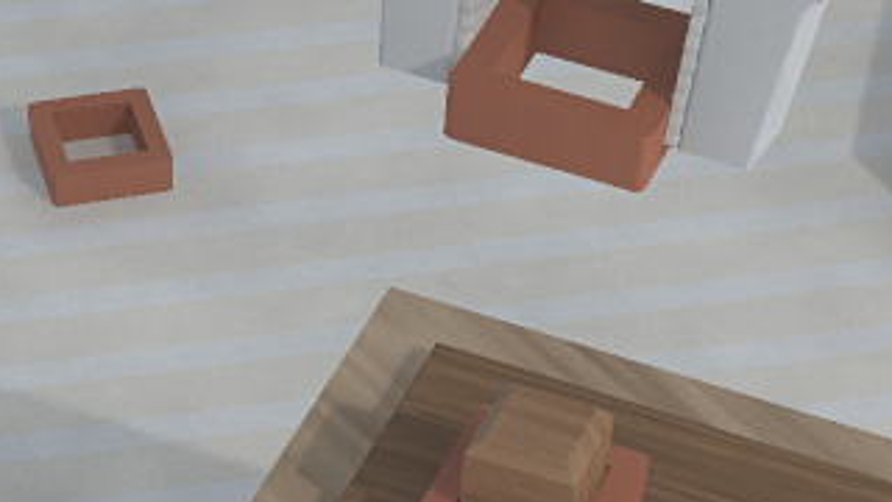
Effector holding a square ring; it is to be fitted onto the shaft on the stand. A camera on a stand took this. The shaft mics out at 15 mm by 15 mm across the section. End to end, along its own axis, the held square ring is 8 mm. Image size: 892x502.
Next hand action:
It's lined up and straight, so push it straight on.

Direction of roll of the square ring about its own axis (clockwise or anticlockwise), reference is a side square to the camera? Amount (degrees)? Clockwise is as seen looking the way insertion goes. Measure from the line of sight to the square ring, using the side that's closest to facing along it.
Clockwise, 16 deg
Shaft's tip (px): [541, 422]
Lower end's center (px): [577, 107]
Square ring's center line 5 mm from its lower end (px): [581, 71]
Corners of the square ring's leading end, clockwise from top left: [515, 24], [710, 78], [642, 196], [440, 137]
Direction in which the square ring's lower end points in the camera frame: [-0.03, 0.64, 0.76]
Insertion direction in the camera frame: [-0.03, 0.64, 0.77]
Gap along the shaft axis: 48.1 mm
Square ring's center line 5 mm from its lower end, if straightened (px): [581, 71]
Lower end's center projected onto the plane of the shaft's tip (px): [537, 422]
